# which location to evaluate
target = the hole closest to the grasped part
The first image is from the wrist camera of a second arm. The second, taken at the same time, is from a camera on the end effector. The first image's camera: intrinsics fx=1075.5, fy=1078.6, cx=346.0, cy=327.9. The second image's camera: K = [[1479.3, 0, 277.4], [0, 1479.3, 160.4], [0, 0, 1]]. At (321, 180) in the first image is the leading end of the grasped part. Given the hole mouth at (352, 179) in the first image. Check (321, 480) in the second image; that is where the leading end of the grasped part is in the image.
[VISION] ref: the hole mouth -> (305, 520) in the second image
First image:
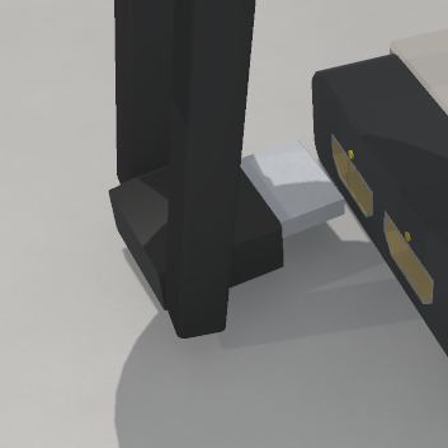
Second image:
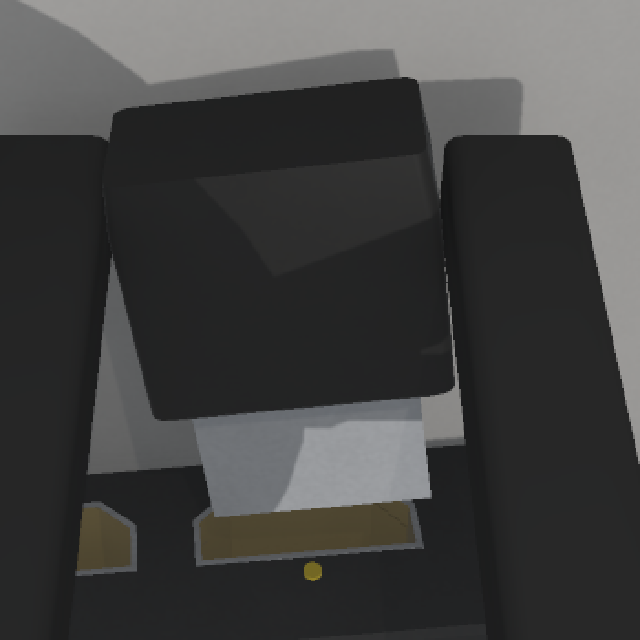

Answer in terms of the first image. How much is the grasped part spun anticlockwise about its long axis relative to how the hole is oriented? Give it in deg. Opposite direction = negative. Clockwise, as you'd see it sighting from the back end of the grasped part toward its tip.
-5

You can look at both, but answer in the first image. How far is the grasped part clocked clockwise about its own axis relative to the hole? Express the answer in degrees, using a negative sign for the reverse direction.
+5

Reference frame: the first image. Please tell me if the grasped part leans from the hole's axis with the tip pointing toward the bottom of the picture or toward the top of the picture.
Up

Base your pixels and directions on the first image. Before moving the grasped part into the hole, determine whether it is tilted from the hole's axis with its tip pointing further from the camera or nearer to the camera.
Further

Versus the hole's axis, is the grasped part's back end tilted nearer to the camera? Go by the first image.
Yes

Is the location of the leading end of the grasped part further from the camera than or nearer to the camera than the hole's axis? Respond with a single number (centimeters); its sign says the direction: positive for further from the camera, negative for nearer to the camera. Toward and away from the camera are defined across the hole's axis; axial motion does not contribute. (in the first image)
+0.09

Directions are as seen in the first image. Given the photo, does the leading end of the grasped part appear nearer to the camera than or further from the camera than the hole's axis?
Further

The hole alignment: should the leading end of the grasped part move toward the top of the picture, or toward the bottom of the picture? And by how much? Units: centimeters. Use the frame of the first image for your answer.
0.16 cm down

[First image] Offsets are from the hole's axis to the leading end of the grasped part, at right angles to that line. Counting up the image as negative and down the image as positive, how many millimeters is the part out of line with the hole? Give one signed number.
-1.6 mm

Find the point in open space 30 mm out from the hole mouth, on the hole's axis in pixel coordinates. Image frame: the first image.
(227, 212)

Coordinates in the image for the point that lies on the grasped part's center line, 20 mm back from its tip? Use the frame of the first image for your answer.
(241, 210)

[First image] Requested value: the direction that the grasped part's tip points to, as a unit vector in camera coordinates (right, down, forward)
[0.87, -0.37, 0.31]

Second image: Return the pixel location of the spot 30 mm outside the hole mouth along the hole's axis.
(304, 314)

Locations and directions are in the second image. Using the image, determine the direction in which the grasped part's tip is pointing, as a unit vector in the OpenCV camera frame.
[0.13, 0.82, 0.56]

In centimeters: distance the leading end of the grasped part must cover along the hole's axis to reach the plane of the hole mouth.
0.69 cm

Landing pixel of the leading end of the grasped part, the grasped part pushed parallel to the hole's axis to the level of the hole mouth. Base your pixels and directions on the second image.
(321, 524)

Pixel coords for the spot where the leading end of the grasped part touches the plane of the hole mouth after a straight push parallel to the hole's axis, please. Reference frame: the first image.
(349, 173)
